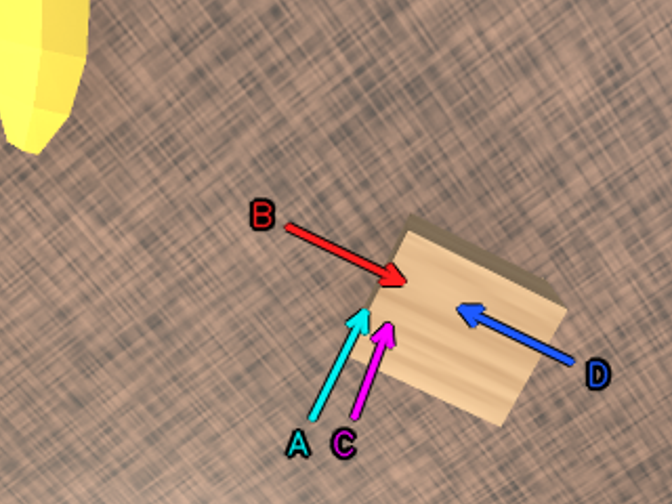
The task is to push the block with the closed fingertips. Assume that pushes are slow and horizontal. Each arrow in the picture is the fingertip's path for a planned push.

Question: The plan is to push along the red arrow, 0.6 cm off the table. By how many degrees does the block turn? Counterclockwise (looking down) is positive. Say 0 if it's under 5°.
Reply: 0
